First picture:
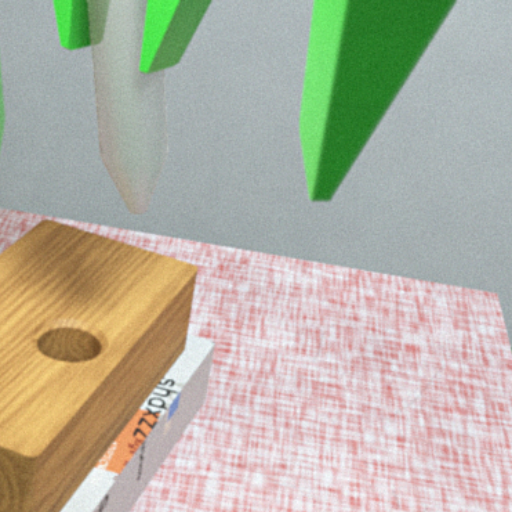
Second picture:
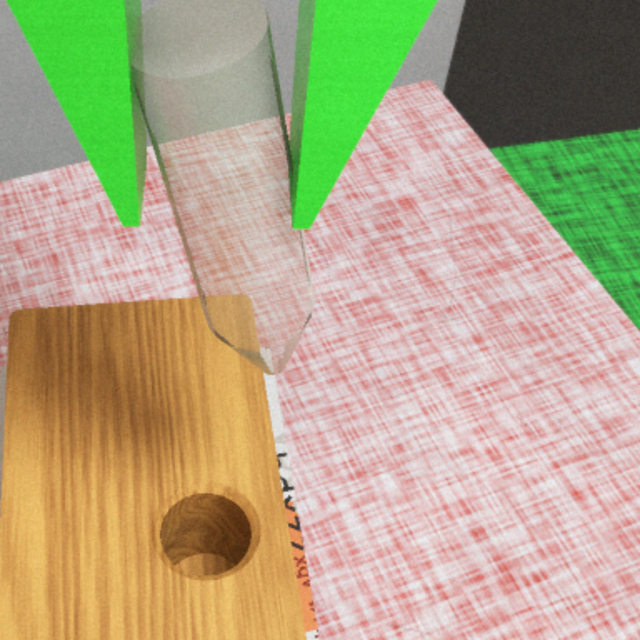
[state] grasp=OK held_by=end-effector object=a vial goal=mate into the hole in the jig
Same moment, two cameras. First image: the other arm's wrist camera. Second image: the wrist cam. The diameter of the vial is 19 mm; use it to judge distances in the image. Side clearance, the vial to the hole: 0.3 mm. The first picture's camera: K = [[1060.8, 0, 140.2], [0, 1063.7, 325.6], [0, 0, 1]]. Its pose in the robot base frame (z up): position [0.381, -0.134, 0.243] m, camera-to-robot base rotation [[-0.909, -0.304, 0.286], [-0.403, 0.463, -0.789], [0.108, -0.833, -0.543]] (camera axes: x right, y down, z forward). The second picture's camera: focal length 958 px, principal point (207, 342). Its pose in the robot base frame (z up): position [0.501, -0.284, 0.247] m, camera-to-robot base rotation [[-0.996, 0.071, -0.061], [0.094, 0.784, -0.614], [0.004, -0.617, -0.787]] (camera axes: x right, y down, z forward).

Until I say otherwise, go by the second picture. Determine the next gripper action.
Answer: Swing the vial's top 11 deg right, pivoting on its leading end. Shift the vial 12 mm left and 12 mm to the near side. Then slide it straight in.
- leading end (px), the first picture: (138, 211)
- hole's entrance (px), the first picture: (69, 339)
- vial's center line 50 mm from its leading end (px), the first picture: (126, 33)
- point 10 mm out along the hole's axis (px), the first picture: (72, 312)
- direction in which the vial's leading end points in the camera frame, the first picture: [0.06, 0.89, 0.45]
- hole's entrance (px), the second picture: (205, 529)
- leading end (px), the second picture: (273, 364)
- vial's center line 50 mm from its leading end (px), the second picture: (225, 159)
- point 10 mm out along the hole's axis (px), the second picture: (206, 506)
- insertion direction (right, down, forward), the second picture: [0.00, 0.62, 0.79]
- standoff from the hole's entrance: 44 mm
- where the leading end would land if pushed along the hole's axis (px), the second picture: (261, 483)
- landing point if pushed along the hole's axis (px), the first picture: (122, 338)

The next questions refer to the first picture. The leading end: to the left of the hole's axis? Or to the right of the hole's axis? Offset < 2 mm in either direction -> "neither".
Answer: right

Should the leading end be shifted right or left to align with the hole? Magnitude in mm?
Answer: left, 16 mm
